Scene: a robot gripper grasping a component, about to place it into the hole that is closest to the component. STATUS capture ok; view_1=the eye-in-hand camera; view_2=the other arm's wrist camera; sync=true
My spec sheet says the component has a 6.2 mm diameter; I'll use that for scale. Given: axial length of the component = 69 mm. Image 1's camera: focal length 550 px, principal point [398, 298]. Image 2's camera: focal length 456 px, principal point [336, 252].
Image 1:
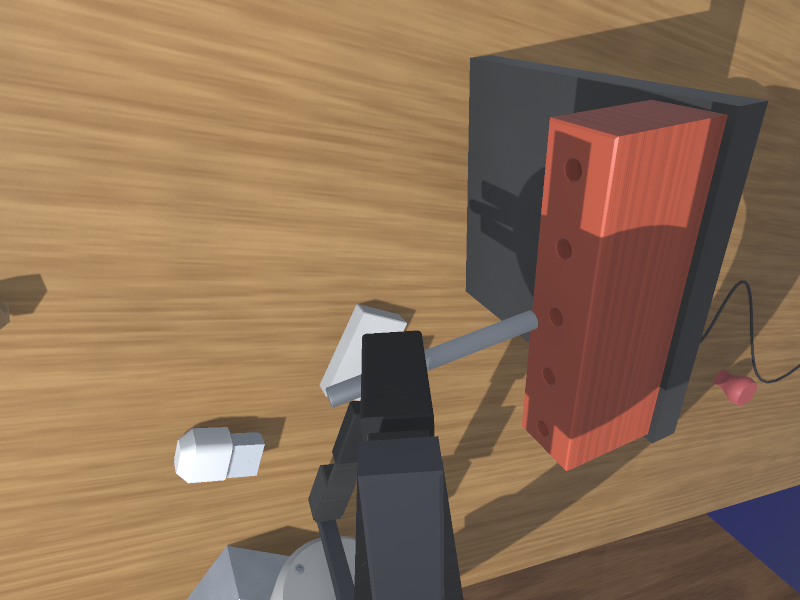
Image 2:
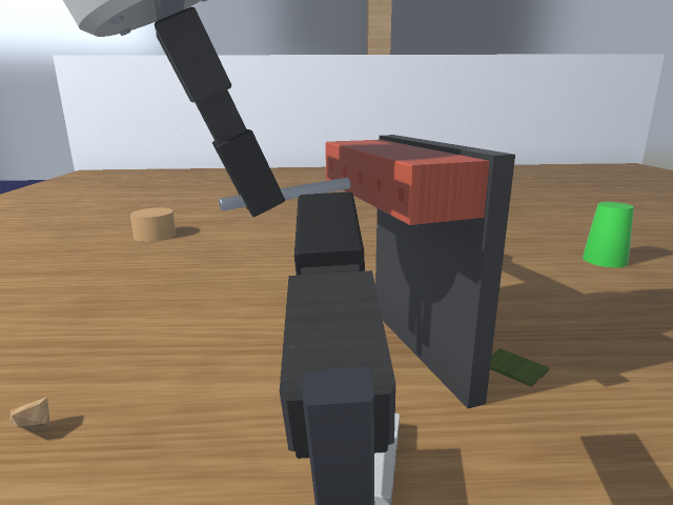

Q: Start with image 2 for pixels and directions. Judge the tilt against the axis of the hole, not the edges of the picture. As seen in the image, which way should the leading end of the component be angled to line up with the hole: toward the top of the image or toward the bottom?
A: bottom

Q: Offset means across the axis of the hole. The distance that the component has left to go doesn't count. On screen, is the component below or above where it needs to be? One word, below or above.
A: below

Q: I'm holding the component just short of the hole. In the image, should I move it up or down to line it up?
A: up

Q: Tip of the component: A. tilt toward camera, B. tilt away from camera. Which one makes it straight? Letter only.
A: A

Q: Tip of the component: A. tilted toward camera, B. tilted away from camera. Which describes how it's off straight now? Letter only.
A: B

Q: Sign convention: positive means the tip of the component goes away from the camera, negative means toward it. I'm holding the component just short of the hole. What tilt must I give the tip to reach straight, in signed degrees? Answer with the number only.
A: -6
